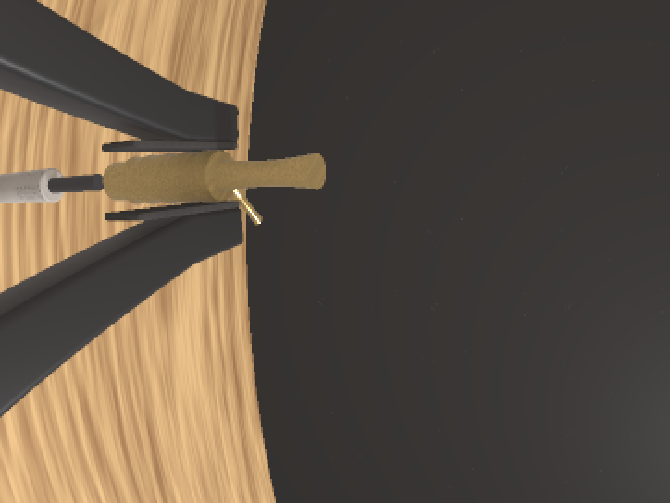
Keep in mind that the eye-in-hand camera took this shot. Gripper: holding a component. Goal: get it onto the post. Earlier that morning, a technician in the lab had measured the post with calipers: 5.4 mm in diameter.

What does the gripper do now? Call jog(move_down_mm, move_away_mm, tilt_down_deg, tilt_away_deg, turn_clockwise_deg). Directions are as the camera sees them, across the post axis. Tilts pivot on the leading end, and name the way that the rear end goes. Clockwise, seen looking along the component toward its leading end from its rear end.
jog(0.0, 0.0, 0, 0, 0)
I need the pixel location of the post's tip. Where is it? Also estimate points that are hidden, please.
(98, 182)
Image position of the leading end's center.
(116, 181)
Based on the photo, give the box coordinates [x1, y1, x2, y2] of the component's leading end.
[102, 162, 129, 200]
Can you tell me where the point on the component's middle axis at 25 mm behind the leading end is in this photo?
(165, 178)
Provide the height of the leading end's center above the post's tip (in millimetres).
10.6
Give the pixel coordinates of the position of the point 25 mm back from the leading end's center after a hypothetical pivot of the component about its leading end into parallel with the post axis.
(165, 178)
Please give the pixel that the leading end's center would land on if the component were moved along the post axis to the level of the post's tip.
(98, 182)
